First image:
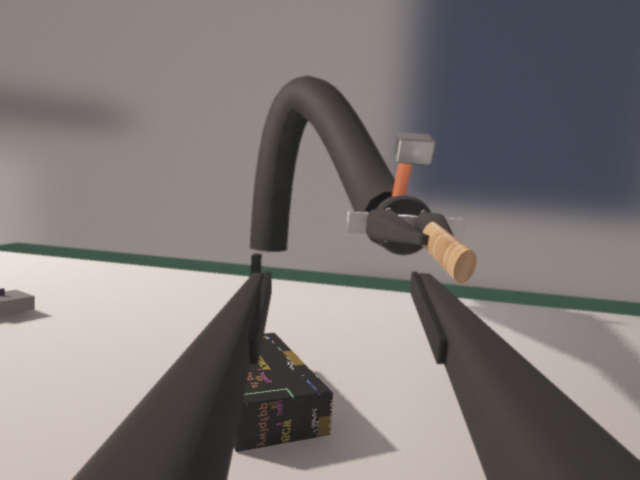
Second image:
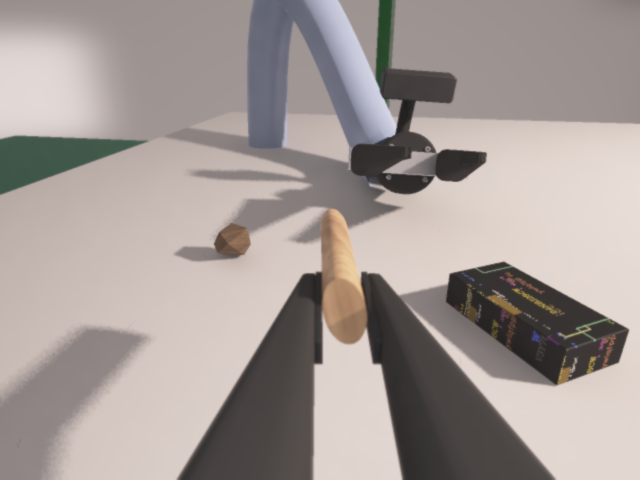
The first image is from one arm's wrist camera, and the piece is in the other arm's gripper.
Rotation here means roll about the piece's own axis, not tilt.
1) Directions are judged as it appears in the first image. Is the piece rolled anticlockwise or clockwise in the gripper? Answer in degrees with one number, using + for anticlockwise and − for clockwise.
-12
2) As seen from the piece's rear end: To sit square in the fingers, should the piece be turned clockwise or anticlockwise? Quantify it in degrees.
12 degrees clockwise
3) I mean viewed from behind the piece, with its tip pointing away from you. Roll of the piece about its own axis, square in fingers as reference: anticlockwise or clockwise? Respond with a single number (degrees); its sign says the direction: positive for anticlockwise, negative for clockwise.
12
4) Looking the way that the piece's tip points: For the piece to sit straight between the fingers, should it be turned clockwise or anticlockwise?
clockwise
